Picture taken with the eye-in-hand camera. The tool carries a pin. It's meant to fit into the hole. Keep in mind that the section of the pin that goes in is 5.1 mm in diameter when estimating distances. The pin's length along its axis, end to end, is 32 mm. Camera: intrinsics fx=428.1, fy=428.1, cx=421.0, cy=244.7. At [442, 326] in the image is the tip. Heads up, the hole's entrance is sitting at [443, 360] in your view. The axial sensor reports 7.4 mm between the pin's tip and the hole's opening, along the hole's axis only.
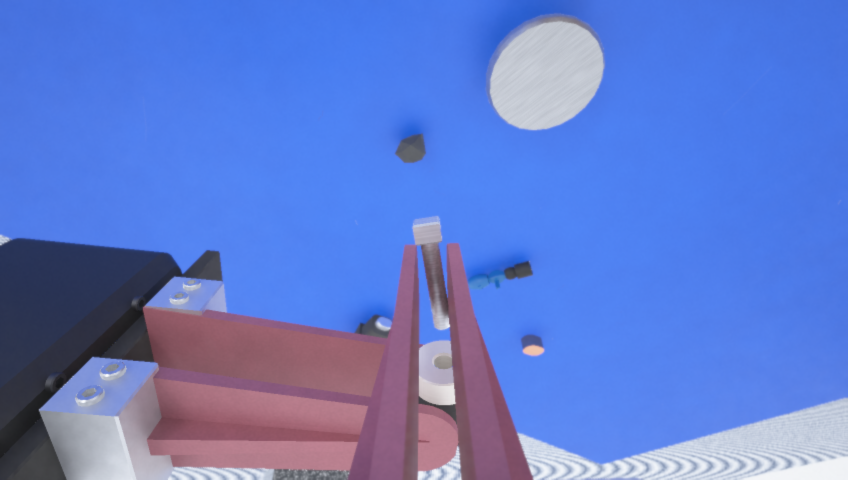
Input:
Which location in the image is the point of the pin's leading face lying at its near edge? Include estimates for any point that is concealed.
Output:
[442, 329]

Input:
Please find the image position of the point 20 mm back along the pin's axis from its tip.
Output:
[432, 262]

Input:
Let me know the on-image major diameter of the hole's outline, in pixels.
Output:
20

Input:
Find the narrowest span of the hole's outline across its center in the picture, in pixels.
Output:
14

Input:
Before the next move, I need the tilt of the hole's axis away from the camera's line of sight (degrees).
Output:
48

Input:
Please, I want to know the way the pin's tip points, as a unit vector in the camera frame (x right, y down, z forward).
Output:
[0.16, 0.94, 0.30]

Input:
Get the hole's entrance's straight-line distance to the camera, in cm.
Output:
12.8 cm

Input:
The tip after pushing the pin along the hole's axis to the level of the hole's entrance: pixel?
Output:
[443, 345]

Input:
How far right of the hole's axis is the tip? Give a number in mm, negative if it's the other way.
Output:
0.0

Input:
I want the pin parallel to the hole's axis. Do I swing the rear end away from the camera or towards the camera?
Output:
Towards

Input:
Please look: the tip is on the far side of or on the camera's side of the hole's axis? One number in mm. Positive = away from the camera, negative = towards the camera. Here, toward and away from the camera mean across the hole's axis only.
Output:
6.5

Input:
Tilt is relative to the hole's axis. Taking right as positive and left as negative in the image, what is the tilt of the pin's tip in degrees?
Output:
7°
